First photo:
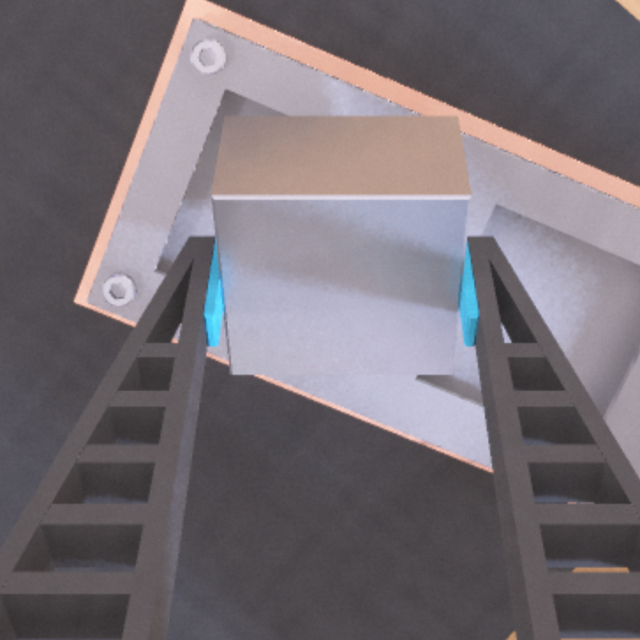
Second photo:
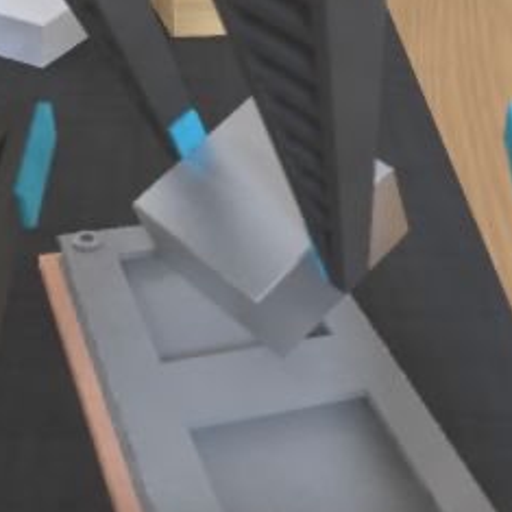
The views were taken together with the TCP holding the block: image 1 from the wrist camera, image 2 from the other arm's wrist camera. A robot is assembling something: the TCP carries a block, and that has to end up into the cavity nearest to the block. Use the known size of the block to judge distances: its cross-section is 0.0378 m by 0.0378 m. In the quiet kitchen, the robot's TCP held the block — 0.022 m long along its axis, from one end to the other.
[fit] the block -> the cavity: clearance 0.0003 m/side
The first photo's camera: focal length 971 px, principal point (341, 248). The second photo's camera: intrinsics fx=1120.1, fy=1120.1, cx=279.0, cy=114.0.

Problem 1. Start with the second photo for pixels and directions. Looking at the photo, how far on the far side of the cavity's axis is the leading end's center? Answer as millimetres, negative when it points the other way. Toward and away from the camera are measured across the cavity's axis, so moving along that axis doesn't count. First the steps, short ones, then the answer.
Leading end at (284, 247), cavity at (220, 292)
Gap along the axis ≈ 17.0 mm
Pushed straight in, it lands at (275, 311)
Its miss has a component of 11.9 px closer to the camera
Scale that way ≈ 2.81 px/mm
Offset = 11.9 / 2.81 = 4.2 mm
Final answer: -4.2
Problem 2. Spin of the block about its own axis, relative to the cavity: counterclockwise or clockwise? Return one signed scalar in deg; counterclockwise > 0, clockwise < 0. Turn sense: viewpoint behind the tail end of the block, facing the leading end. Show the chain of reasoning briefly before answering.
Across its leading end, its midline runs from (222, 307) to (342, 190)
Matched to the cavity, that would run from (205, 285) to (361, 210)
So it's rolled about 22° counterclockwise
Final answer: 22
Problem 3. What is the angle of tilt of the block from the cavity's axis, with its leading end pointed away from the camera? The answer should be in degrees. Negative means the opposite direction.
22
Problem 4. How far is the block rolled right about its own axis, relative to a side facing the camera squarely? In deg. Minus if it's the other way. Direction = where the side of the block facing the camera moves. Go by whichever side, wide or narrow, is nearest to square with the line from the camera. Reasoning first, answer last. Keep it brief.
Across its leading end, its midline runs from (222, 307) to (342, 190)
Square to the camera, that would run from (203, 280) to (363, 214)
So it's rolled about 27° right
Final answer: 27
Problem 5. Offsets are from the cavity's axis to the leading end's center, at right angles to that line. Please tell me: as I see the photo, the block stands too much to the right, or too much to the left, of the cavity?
Too much to the right
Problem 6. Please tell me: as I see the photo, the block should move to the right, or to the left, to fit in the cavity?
To the left
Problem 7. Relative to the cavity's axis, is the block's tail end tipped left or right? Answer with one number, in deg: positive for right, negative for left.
-18
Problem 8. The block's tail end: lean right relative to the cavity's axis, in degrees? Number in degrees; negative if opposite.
-18
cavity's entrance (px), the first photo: (281, 220)
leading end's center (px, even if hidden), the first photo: (341, 206)
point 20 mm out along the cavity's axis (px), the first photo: (271, 241)
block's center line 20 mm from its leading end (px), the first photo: (341, 283)
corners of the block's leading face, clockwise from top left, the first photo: (228, 116), (454, 116), (439, 285), (242, 285)
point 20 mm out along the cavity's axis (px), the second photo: (228, 218)
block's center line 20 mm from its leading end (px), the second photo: (261, 192)
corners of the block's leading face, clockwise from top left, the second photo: (167, 262), (284, 152), (405, 232), (283, 357)
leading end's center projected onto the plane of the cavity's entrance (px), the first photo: (343, 192)
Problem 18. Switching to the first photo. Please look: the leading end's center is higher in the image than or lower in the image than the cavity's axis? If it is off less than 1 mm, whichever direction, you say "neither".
higher
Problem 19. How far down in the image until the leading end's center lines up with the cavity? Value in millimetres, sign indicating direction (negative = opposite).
5.6
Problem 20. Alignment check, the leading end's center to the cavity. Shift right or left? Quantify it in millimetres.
left, 12.0 mm
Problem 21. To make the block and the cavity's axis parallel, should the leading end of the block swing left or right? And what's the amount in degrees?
right, 1°
